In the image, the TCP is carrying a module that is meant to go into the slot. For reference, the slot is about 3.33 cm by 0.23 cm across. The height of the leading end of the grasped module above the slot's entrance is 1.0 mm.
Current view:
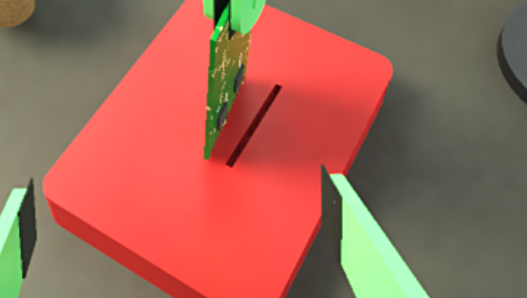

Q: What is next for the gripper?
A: Twist the module 8° clockwise, as seen from its back end. Move the module 9.2 mm right and 1.3 mm closer to the camera. Then guide it straight in.
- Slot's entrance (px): [254, 124]
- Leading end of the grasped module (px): [225, 115]
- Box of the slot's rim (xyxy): [225, 83, 282, 168]
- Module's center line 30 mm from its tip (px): [230, 59]
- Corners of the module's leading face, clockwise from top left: [241, 74], [245, 76], [208, 161], [203, 159]
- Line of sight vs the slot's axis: 31°
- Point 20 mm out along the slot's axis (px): [258, 87]
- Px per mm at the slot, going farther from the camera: 2.8
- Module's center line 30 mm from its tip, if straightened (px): [228, 58]
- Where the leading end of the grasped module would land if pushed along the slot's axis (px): [225, 117]
